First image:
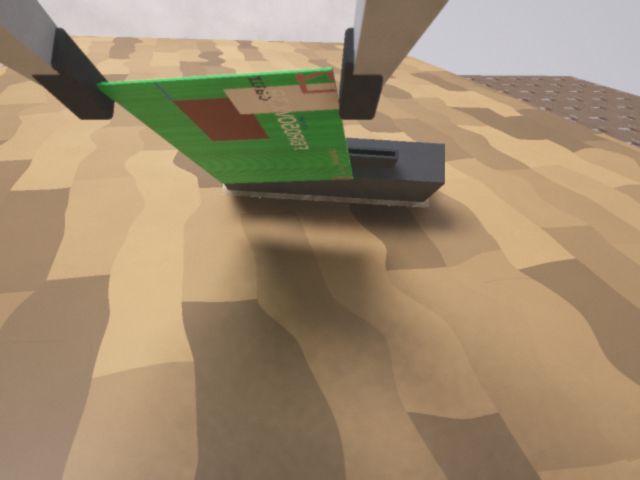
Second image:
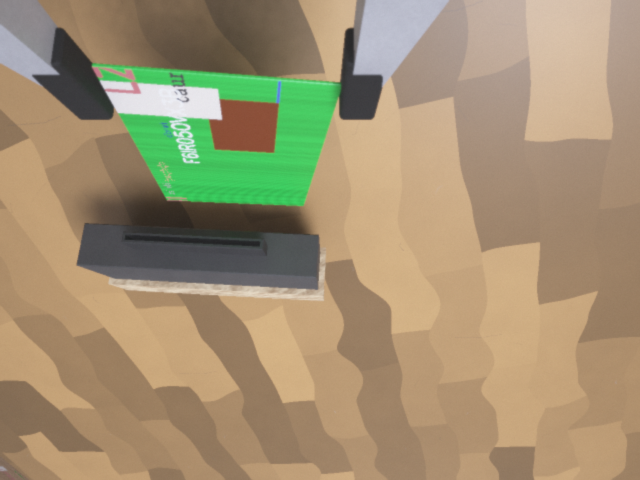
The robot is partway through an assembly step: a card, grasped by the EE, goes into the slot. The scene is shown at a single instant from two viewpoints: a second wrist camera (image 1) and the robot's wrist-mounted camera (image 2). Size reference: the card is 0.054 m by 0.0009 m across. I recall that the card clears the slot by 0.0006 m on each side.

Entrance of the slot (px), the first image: (330, 149)
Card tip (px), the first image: (286, 180)
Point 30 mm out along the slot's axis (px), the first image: (334, 121)
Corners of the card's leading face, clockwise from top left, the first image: (225, 181), (349, 177), (349, 179), (225, 183)
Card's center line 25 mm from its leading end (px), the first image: (272, 161)
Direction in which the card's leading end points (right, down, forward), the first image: [0.13, 0.15, 0.98]
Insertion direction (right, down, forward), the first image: [-0.02, 0.16, 0.99]
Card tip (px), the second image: (236, 202)
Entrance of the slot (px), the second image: (192, 240)
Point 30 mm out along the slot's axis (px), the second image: (166, 219)
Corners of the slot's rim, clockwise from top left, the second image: (125, 234), (259, 241), (259, 246), (124, 239)
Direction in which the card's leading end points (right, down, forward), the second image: [-0.13, 0.27, 0.96]
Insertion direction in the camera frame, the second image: [0.02, 0.26, 0.96]
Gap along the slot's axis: 4.3 mm
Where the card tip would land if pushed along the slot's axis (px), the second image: (238, 205)
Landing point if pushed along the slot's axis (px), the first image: (286, 183)
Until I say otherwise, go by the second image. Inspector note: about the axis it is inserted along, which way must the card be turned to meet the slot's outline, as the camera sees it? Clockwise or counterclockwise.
clockwise
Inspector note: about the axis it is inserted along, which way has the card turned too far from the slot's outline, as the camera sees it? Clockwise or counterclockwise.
counterclockwise
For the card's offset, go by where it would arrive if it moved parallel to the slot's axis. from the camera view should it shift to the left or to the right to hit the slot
to the left
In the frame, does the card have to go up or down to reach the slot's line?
It has to go down in the frame.
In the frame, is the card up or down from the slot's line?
It's up from the line in the frame.
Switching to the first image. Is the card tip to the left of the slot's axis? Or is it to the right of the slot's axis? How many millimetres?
17.9 mm left
